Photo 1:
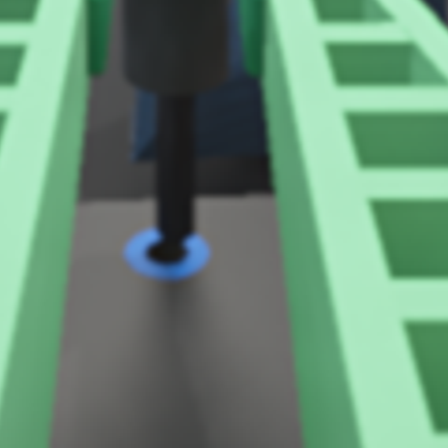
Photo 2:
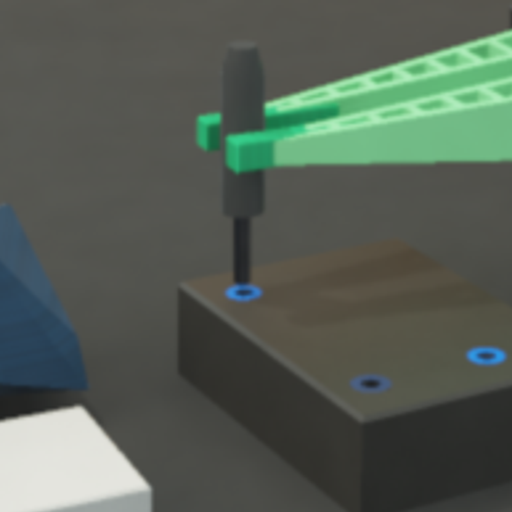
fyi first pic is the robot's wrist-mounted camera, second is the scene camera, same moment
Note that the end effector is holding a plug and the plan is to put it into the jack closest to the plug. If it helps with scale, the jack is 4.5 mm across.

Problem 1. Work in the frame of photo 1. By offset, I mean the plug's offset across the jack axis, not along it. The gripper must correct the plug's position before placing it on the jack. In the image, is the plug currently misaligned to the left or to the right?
To the right
